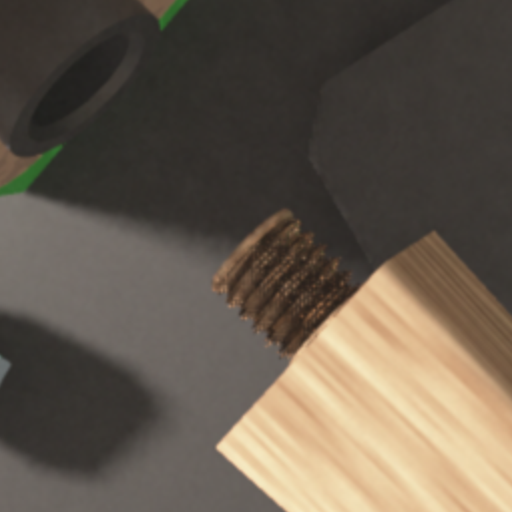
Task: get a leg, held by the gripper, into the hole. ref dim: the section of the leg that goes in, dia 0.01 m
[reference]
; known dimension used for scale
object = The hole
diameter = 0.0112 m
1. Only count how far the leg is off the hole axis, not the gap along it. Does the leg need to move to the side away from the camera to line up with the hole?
No
